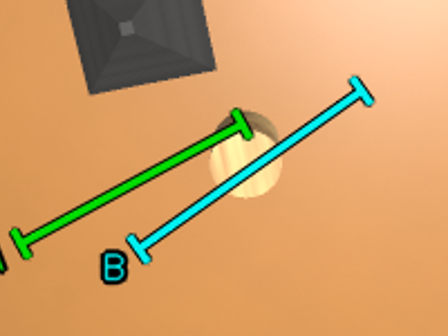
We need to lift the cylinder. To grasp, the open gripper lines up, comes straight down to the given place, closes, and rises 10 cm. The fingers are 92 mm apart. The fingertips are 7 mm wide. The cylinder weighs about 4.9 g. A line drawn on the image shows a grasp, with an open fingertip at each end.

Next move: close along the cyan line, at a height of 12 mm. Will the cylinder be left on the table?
No
